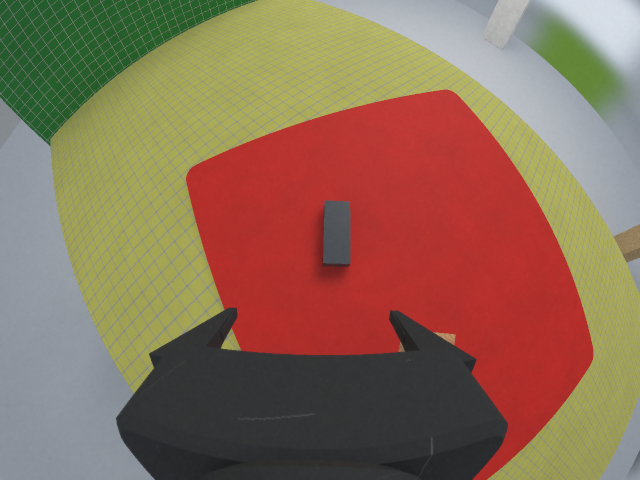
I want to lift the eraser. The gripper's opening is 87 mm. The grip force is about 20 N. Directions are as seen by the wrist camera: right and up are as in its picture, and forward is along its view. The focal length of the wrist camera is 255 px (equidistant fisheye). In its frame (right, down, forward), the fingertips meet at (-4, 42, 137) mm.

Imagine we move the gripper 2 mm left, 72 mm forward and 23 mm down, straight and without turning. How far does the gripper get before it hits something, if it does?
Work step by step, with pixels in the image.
Path of the gripper's tip: (313, 315) to (313, 316)
Height above the table: 71 mm to -5 mm
After 70 mm, a finger hits the table at (365, 319).
Answer: About 70 mm
